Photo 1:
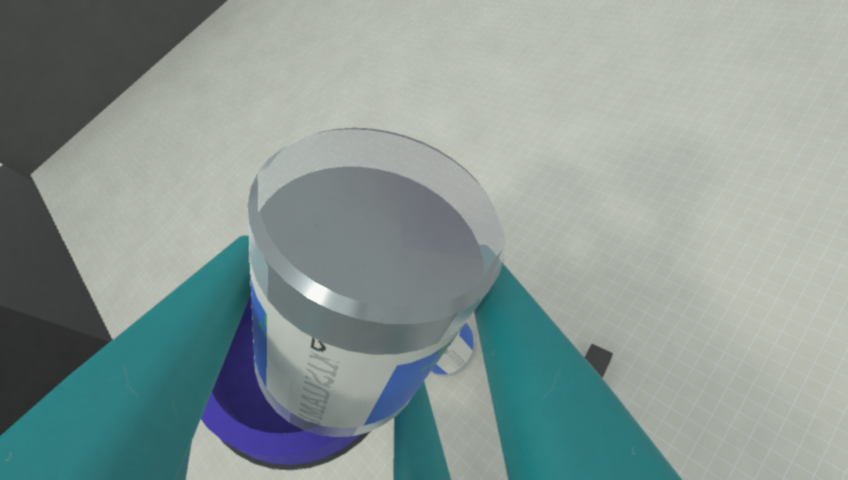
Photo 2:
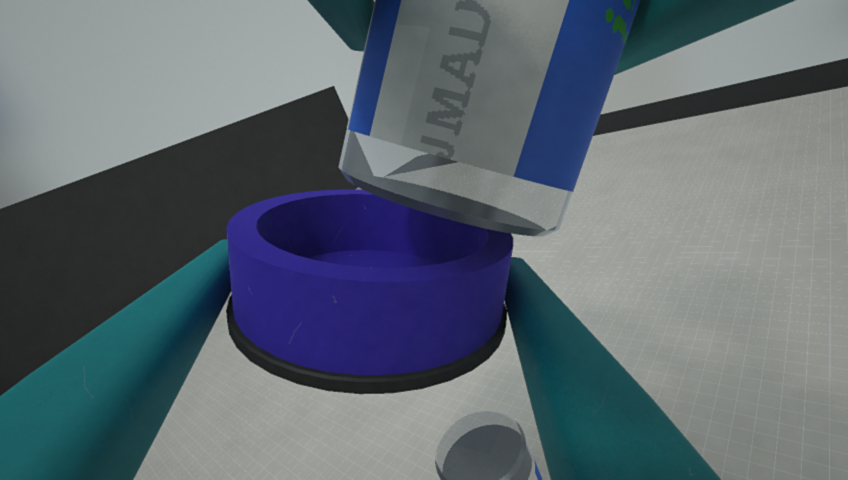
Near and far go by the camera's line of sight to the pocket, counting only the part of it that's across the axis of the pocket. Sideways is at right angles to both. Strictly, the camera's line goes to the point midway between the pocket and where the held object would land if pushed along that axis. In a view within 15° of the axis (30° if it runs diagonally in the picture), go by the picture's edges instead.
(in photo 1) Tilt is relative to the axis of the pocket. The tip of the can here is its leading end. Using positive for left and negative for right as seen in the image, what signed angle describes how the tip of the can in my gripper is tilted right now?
12°
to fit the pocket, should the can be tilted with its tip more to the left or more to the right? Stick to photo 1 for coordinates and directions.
right
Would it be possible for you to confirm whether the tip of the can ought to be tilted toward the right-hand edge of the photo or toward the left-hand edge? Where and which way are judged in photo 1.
It ought to be tilted toward the right-hand edge.
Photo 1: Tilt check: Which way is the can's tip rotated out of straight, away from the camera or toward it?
The tip is rotated 2° toward the camera.
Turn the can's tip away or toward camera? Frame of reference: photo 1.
away
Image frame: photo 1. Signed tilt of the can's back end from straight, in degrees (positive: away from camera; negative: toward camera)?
+2°
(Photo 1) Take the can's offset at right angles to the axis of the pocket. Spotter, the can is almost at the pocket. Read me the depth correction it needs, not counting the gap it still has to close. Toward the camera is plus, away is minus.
-12 mm
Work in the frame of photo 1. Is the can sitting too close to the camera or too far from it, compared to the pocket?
Too close
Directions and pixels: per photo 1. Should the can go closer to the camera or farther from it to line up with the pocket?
Farther
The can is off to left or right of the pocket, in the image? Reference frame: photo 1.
Right
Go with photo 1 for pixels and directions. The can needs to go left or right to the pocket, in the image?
Left
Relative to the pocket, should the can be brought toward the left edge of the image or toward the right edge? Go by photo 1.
It should be brought toward the left edge.
